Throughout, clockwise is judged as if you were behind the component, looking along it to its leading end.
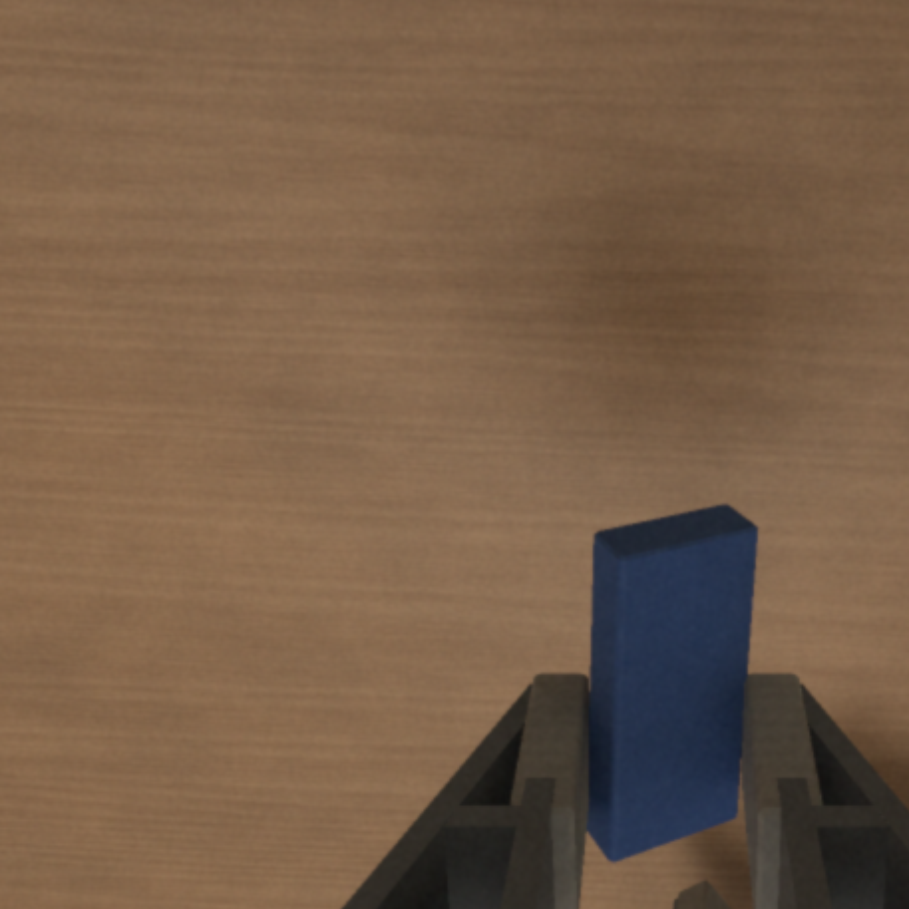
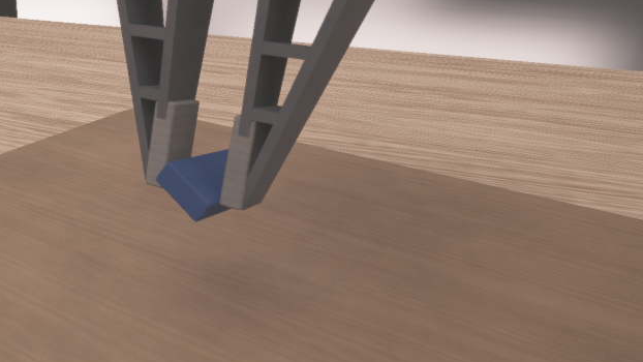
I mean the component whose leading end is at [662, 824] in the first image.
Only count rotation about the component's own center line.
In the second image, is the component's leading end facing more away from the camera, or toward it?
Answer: Toward

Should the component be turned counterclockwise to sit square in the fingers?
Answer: No
